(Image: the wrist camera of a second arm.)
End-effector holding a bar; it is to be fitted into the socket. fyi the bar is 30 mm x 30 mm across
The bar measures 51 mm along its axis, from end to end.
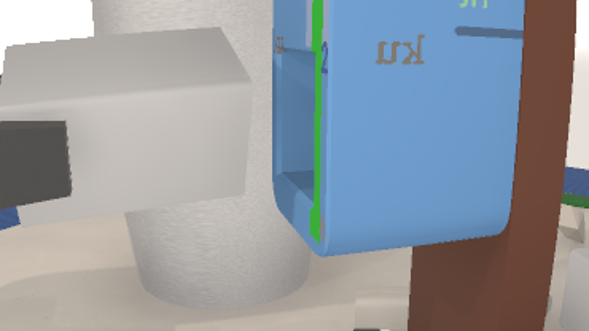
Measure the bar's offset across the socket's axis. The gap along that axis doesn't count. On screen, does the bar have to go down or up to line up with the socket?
Down
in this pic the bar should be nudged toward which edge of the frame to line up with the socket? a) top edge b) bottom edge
b
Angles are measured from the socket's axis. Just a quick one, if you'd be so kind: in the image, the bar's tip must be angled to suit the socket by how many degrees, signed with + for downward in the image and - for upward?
+3°
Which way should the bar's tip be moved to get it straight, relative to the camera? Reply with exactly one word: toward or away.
toward
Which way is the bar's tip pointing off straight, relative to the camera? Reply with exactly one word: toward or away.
away
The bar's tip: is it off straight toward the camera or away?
Away, by 6°.
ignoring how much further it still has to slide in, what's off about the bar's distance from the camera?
it's too far
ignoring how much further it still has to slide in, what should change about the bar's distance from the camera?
make it closer
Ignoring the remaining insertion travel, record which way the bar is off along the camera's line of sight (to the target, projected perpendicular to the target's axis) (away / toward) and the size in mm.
Away, 9 mm
